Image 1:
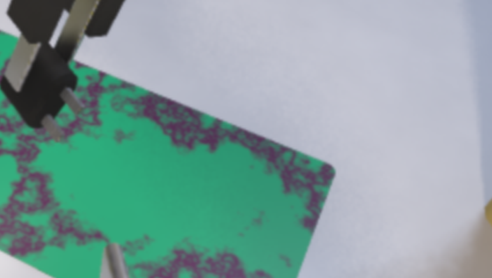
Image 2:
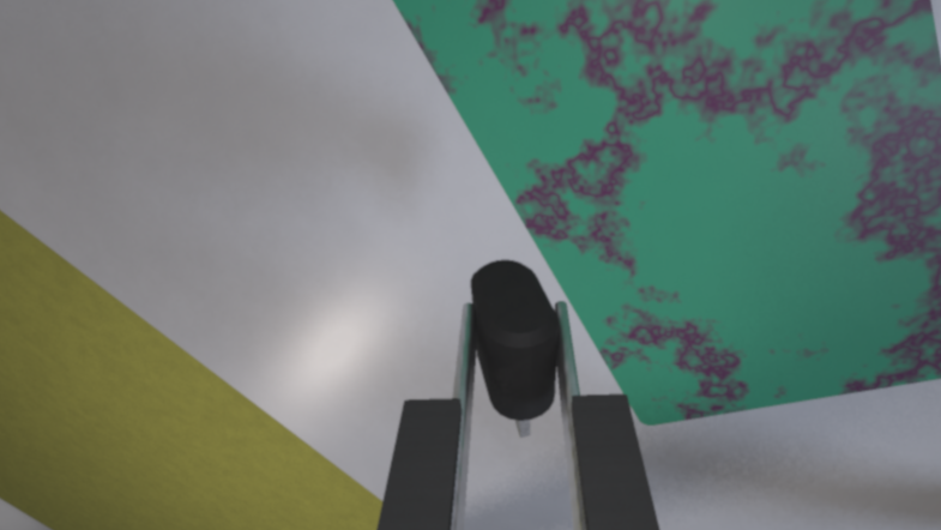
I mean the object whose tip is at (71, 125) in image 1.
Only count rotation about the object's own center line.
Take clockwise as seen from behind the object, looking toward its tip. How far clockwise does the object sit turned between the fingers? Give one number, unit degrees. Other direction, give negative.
-15

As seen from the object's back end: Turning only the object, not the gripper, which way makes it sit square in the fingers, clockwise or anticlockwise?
clockwise

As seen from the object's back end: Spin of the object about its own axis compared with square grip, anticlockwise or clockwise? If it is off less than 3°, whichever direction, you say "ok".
anticlockwise

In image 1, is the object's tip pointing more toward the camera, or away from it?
toward

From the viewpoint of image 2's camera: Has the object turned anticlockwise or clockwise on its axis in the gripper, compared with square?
anticlockwise
